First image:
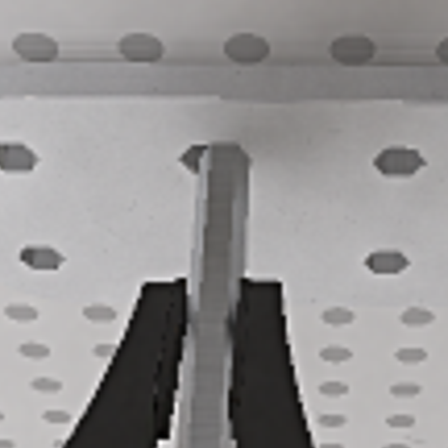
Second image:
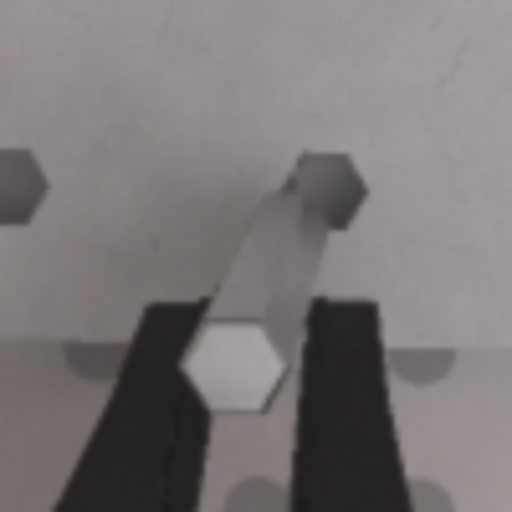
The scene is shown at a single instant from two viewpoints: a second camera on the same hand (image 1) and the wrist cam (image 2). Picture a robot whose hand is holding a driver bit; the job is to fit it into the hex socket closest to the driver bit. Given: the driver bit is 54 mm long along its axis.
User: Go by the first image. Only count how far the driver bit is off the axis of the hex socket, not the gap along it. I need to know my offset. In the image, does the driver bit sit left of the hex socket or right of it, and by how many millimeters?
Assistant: Right of it, 2.7 mm
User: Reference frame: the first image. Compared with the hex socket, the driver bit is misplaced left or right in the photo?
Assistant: Right
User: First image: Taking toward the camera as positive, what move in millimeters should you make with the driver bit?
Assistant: -3.5 mm
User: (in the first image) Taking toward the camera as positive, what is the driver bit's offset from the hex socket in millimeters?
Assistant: 3.5 mm
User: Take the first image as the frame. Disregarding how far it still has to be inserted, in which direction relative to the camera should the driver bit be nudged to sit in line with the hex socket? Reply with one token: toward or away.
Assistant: away
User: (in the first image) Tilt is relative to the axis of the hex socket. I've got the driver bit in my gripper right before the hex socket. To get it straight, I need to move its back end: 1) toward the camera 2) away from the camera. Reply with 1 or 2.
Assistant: 2
